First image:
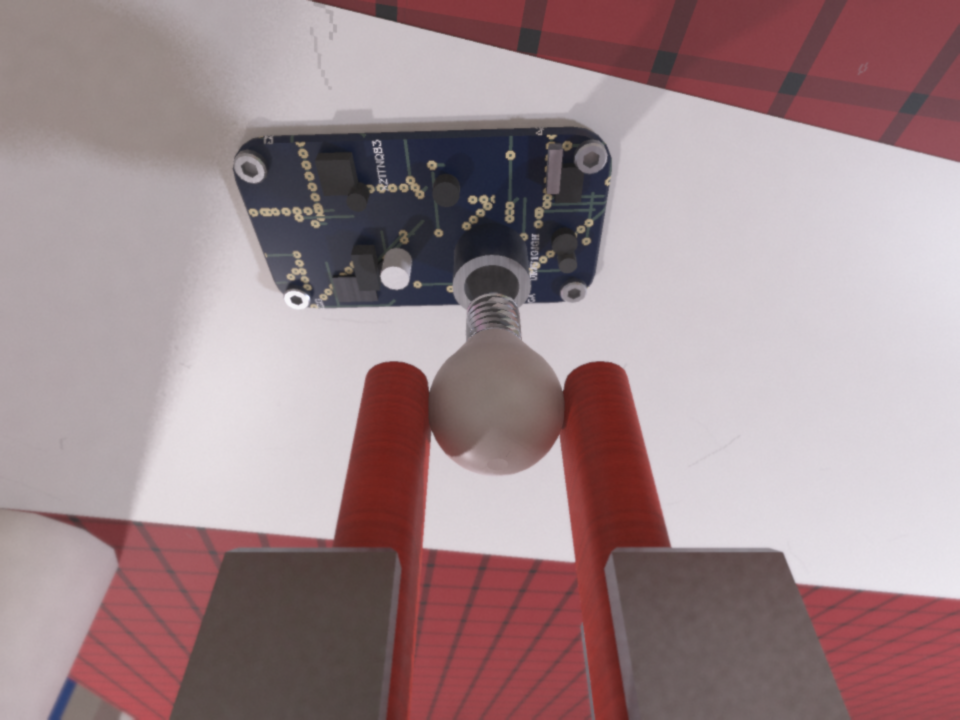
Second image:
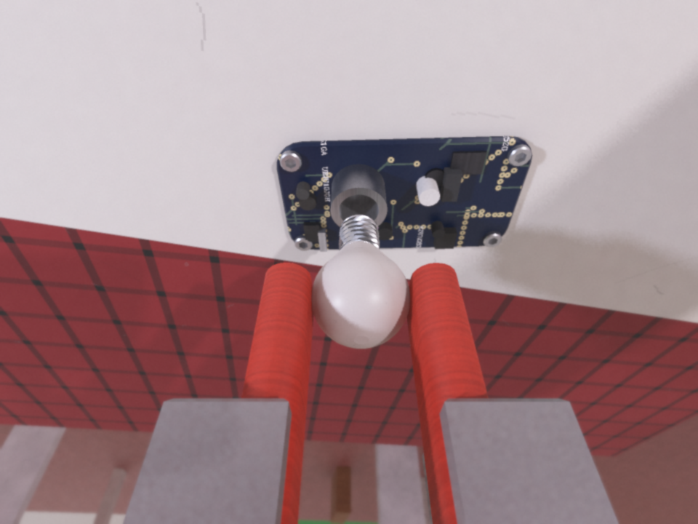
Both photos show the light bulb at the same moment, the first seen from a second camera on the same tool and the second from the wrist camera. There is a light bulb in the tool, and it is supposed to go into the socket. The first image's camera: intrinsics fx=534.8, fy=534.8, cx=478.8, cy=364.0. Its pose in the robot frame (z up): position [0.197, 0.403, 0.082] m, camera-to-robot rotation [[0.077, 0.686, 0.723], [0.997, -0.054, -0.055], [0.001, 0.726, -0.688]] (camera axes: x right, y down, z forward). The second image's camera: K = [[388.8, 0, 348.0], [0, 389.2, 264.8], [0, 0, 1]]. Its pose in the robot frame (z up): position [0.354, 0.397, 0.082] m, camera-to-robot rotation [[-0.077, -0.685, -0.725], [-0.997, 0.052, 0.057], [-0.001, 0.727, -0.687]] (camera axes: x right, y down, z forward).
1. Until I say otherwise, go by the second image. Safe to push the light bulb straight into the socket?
Yes. It's lined up and straight, so push it straight in.
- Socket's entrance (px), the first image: (491, 287)
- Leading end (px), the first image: (492, 311)
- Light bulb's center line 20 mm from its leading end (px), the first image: (494, 378)
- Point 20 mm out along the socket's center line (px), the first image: (493, 348)
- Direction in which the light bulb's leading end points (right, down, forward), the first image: [0.00, -0.72, 0.69]
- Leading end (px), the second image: (358, 228)
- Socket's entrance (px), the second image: (358, 211)
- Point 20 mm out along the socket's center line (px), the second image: (360, 255)
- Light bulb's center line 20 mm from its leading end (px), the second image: (360, 277)
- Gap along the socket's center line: 9 mm
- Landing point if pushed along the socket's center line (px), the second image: (358, 211)
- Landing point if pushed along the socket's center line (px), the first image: (492, 287)
